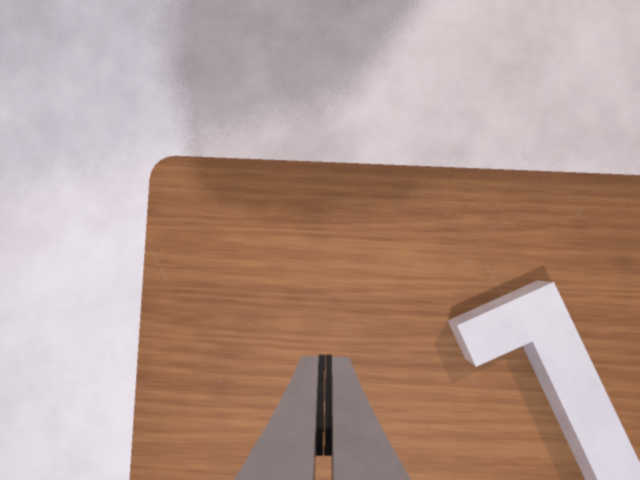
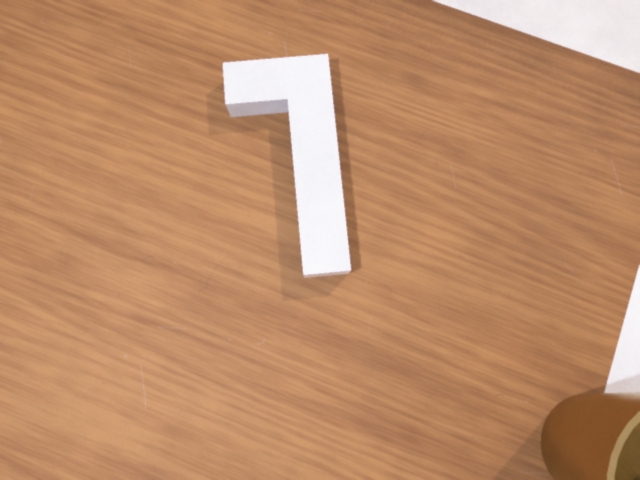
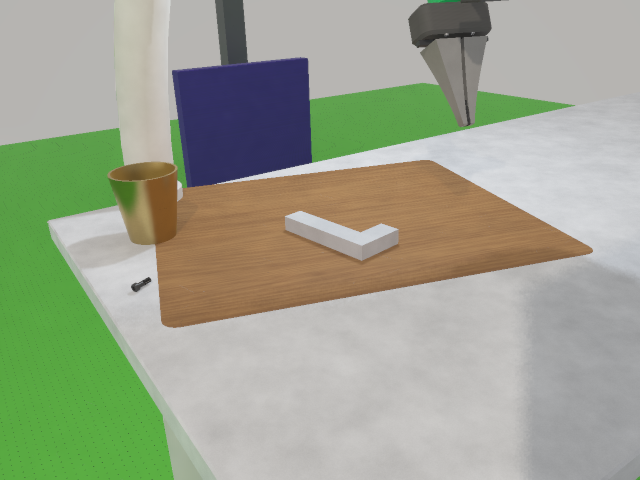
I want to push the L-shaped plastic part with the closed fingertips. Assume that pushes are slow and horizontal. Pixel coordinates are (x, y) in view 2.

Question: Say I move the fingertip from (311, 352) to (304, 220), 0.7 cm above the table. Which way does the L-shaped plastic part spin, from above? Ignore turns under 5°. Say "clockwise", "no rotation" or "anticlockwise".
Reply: no rotation
